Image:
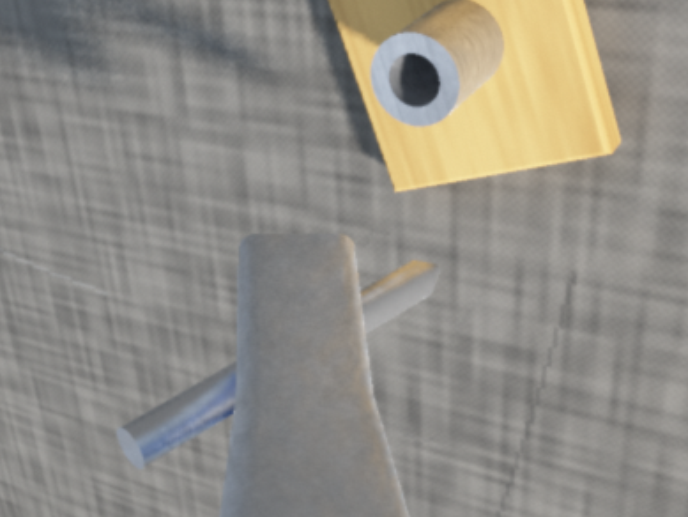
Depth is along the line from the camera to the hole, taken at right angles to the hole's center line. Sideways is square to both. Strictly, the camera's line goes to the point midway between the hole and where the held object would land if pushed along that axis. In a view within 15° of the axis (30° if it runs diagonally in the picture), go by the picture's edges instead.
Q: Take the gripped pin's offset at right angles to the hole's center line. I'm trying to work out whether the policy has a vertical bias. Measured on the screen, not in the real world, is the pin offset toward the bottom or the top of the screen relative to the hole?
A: Bottom
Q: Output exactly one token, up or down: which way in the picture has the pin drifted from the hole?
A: down
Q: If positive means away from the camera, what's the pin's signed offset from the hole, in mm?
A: +12.8 mm
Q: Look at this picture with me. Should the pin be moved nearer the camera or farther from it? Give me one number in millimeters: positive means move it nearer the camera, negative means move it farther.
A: +12.8 mm
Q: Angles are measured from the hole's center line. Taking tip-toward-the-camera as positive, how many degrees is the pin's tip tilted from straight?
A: 15 degrees
